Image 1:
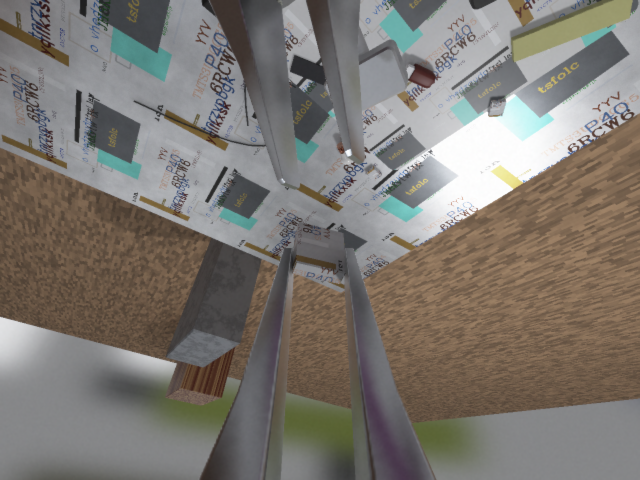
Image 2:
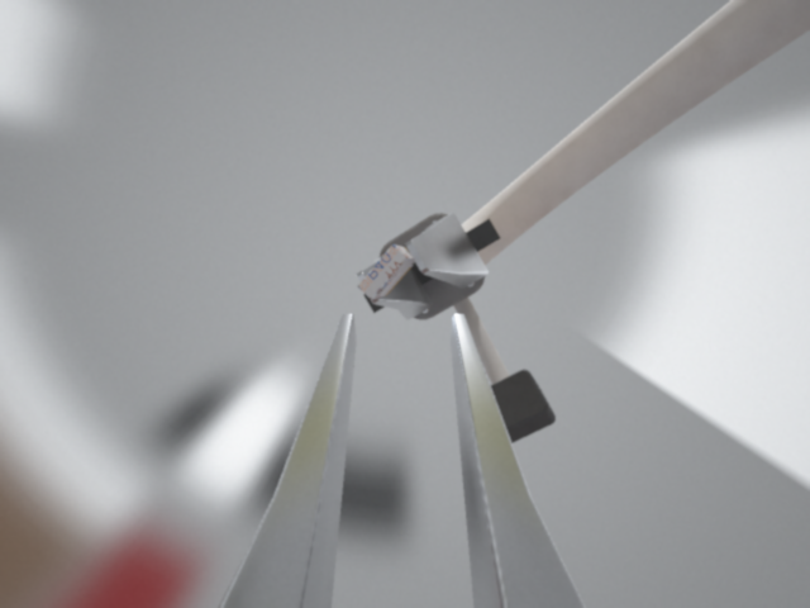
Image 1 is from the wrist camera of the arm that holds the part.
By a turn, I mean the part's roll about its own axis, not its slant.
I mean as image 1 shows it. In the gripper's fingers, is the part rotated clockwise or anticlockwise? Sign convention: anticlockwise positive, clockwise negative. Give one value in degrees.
-17.9
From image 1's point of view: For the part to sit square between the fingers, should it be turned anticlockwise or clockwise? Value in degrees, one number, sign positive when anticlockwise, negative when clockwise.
17.9
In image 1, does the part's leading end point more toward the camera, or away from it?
away
